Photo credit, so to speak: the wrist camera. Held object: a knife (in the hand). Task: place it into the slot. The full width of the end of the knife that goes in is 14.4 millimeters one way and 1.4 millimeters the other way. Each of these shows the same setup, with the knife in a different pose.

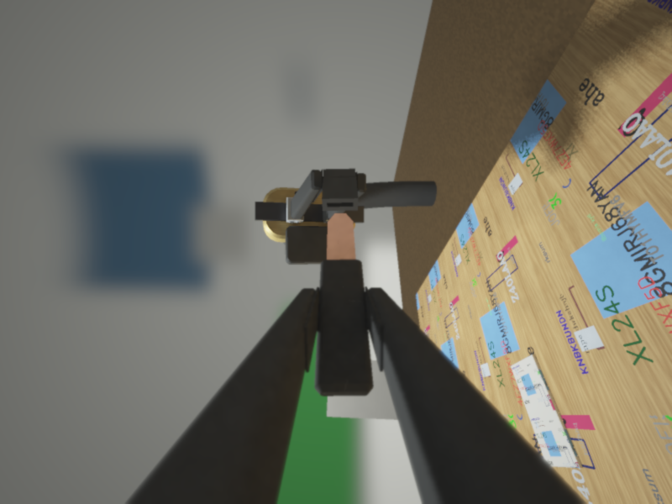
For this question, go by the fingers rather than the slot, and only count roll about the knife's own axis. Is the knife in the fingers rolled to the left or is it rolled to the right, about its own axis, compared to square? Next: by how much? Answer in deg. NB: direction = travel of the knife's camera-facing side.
0°

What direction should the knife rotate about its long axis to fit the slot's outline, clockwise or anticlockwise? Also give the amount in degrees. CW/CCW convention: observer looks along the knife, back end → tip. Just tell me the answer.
0°

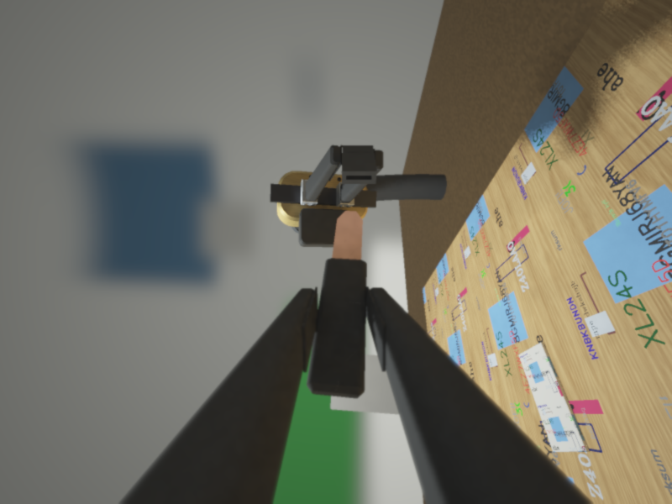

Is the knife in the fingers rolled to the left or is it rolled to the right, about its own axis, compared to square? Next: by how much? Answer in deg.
0°

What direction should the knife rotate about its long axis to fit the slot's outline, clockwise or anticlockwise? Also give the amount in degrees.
0°

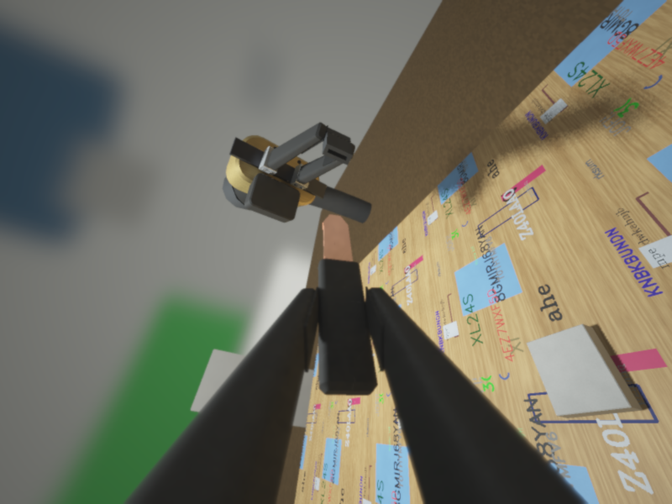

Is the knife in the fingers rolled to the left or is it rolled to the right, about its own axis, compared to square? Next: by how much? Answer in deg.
14° right

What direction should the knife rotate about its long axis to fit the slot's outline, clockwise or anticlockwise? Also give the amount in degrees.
12° clockwise

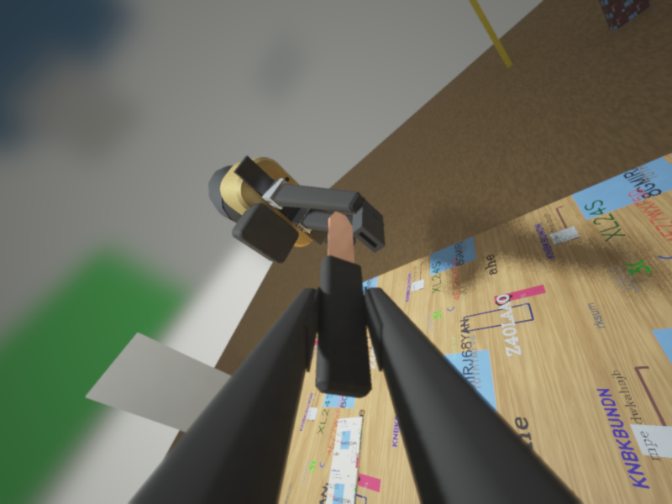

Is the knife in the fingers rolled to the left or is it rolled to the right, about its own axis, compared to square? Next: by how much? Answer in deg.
28° right

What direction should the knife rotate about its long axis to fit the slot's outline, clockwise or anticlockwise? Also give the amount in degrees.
15° clockwise

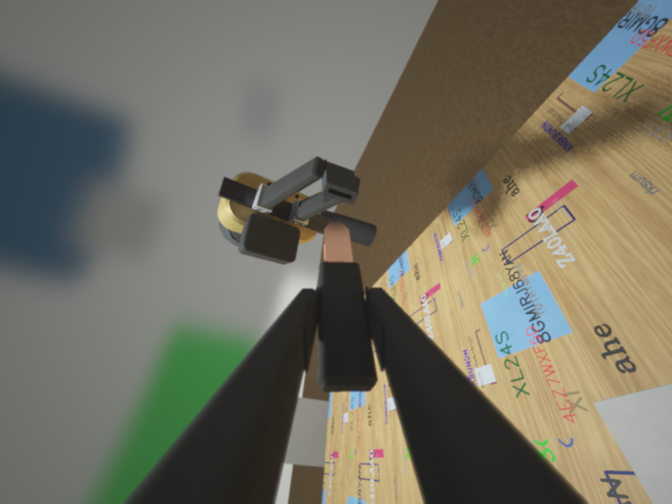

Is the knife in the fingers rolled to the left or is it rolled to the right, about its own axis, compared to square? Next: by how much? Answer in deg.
5° right

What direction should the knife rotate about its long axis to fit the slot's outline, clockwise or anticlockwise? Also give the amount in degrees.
17° clockwise

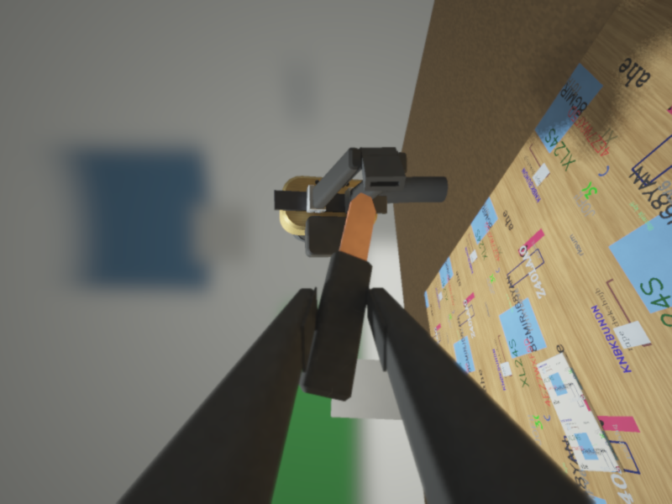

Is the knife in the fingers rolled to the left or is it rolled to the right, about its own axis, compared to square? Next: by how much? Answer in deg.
23° right

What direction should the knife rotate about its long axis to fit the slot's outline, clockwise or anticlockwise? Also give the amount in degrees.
25° anticlockwise

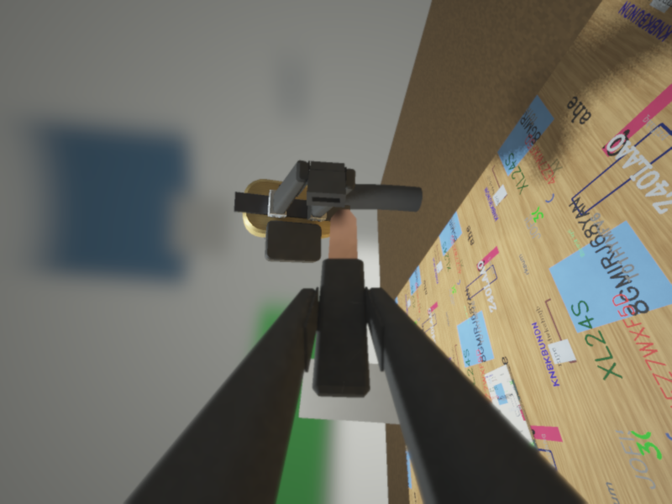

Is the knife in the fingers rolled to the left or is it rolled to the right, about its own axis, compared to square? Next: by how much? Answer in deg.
0°

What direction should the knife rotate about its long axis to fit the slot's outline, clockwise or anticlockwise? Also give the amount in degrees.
5° clockwise

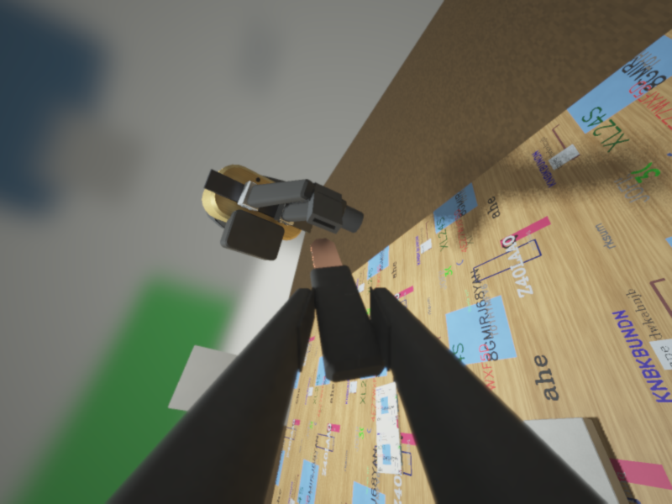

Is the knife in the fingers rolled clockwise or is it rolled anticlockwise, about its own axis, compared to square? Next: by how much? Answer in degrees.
0°

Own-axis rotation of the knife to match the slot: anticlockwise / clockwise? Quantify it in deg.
28° clockwise
